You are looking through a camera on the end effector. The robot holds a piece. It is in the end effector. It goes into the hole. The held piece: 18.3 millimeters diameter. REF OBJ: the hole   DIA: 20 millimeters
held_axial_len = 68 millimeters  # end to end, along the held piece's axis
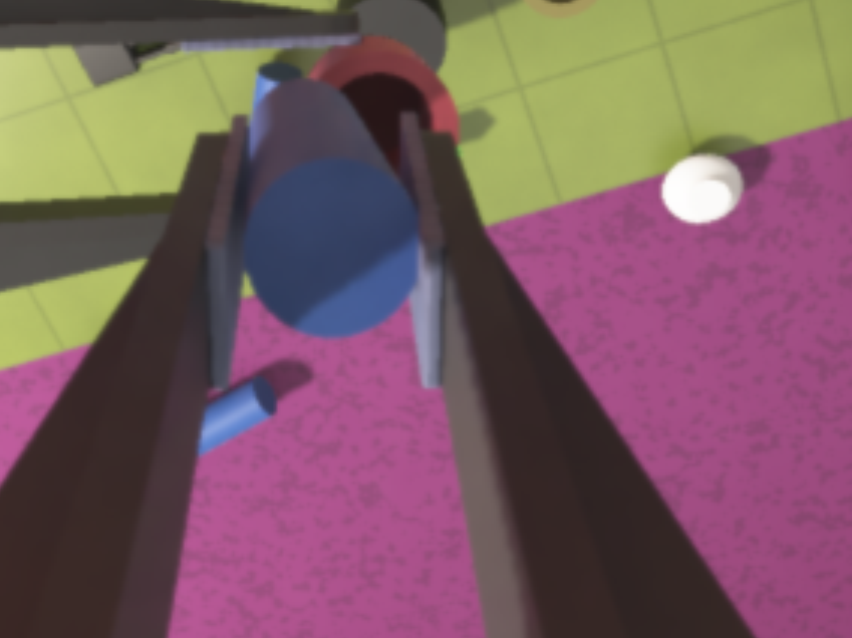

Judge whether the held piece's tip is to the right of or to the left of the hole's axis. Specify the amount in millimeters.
13 mm left

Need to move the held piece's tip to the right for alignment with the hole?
Yes

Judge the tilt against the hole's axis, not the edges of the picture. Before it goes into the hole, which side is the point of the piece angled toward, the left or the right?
It's angled toward the left.

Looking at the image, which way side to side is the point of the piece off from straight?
Left
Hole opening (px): (379, 131)
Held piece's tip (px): (303, 132)
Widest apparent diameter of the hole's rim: 117 px
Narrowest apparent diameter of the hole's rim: 116 px
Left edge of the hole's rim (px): (320, 131)
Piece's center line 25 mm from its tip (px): (311, 162)

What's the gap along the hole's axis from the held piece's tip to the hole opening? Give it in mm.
Can't tell exactly when looking along the axis: probably 0 to 8 mm. A side view would settle it.
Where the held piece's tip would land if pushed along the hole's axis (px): (303, 130)
